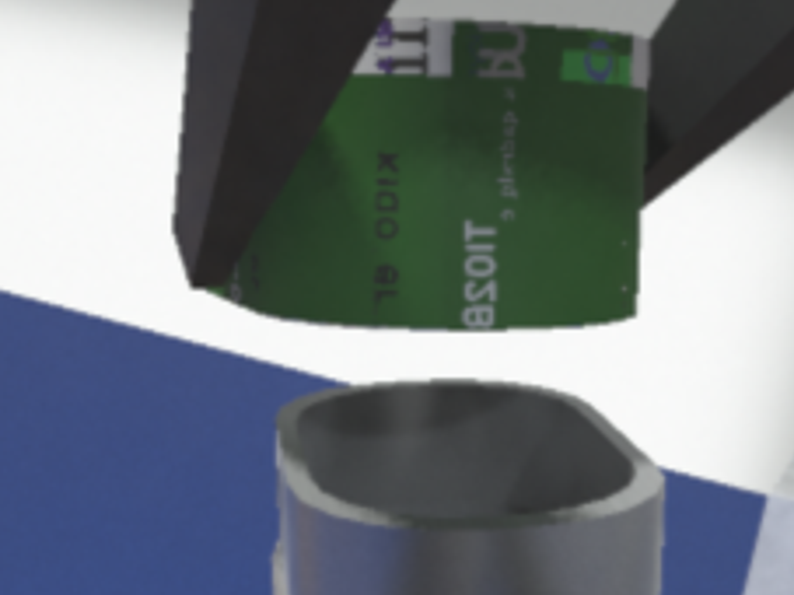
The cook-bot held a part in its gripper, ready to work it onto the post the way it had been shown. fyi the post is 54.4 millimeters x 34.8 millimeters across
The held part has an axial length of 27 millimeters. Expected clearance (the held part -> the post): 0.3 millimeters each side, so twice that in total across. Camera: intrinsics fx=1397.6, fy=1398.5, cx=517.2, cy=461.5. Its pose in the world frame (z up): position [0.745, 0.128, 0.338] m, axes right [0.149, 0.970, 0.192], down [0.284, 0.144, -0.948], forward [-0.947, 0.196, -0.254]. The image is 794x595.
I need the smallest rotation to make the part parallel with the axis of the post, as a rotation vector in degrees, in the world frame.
[2, 4, 1]

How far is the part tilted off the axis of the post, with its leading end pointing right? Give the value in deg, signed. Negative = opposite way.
-1

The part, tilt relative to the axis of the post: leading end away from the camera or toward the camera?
Toward

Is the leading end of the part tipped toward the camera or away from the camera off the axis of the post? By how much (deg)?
4° toward

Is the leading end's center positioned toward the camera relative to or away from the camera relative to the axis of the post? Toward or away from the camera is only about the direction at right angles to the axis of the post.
Away

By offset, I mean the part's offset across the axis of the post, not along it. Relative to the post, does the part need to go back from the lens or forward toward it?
Forward toward the lens, 18.4 mm.

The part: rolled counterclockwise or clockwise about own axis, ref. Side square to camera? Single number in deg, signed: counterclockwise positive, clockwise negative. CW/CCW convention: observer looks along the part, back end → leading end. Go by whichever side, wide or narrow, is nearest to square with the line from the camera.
20

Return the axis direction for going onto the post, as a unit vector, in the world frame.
[0.00, 0.19, -0.98]

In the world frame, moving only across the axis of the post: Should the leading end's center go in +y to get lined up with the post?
Yes

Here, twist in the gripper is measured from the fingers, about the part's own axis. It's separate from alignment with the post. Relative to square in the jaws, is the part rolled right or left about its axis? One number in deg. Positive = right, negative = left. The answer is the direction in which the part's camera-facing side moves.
-8

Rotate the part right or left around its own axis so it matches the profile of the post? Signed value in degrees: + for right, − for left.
-12

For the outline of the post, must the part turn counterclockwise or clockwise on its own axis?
Clockwise

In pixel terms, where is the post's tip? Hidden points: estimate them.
(455, 440)

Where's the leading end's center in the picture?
(408, 299)

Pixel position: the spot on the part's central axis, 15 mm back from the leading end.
(409, 161)

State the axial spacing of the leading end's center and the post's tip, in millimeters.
11.0

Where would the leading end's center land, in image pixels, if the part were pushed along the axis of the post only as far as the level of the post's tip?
(409, 396)

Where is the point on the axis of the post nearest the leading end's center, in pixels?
(455, 332)
